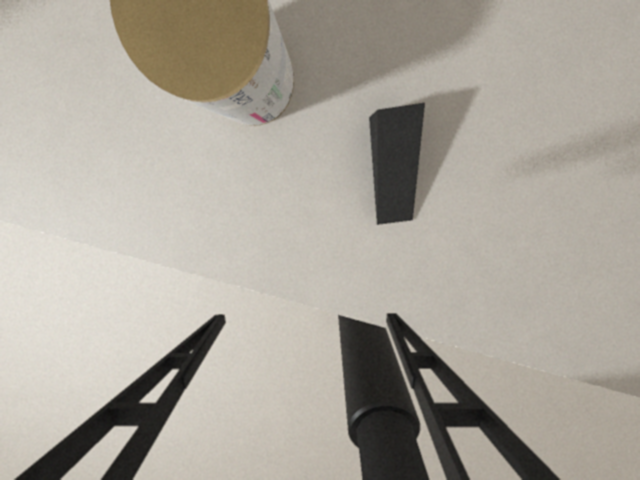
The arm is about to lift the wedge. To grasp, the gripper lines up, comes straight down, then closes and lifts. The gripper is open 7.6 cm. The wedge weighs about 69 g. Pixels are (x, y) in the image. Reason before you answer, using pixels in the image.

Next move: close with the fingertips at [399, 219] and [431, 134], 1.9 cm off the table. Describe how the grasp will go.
Way in: clear.
The fingers overlap it by 0.4 cm from their tips.
They meet a corner or a slope.
That's too steep for friction to hold.
Answer: It slips out as the fingers close.
